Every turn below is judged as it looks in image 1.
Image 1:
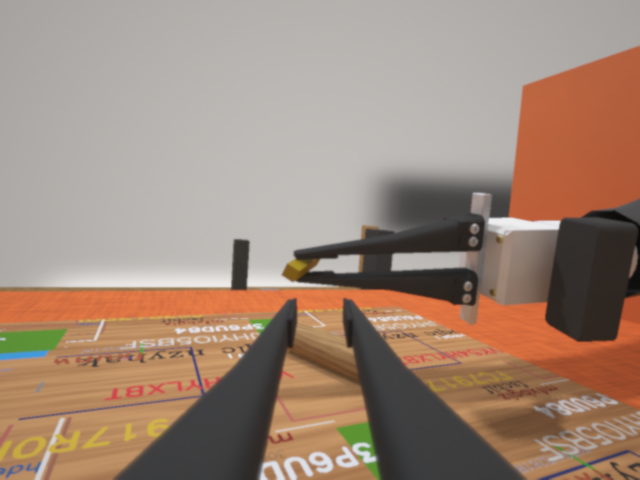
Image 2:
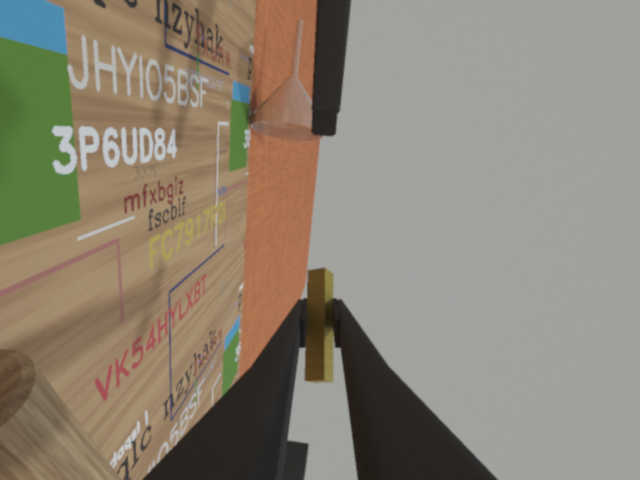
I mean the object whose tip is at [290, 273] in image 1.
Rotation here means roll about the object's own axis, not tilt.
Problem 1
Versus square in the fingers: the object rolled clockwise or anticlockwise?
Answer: clockwise
